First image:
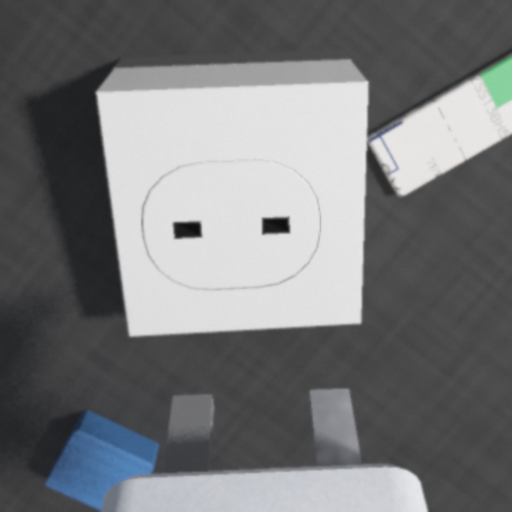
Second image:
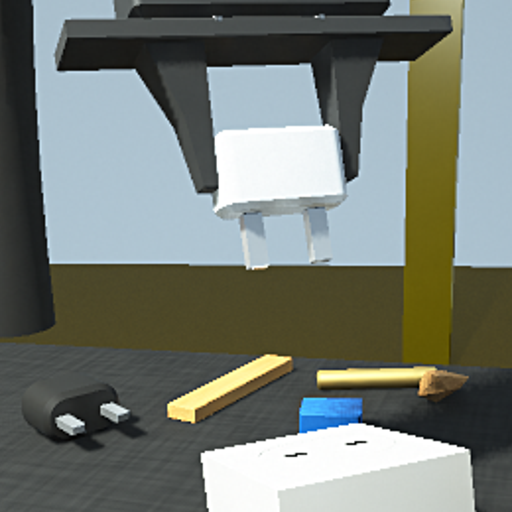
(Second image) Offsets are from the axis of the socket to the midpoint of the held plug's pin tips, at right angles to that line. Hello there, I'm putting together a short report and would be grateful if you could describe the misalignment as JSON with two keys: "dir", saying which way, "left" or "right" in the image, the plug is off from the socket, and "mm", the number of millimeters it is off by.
{"dir": "left", "mm": 5.0}

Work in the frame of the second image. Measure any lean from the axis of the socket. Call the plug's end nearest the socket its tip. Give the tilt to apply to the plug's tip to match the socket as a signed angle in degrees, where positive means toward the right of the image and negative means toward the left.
-1.7°

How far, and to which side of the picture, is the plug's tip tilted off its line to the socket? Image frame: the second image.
1.7° to the right

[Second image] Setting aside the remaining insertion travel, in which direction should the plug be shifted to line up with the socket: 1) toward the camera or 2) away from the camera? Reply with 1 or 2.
2

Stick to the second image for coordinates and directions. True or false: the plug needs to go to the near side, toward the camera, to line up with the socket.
False

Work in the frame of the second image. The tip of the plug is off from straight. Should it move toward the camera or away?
away

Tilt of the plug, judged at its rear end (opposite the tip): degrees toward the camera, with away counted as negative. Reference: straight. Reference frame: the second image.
-7.2°
